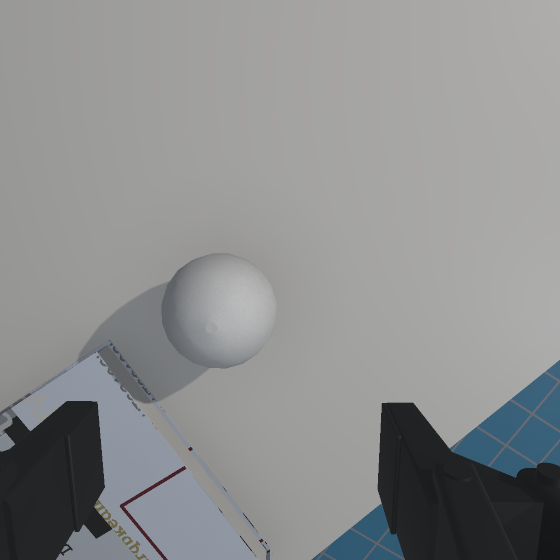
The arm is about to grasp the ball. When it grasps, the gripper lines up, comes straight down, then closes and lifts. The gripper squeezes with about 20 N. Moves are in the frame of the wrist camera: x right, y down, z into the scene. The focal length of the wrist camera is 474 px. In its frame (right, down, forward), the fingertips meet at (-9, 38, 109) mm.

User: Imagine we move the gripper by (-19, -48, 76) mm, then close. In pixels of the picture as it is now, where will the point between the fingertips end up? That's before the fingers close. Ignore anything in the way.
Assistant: (206, 255)

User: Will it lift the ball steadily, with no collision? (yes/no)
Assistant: no

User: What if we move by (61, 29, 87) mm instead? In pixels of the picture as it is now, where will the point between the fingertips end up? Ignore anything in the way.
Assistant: (406, 443)
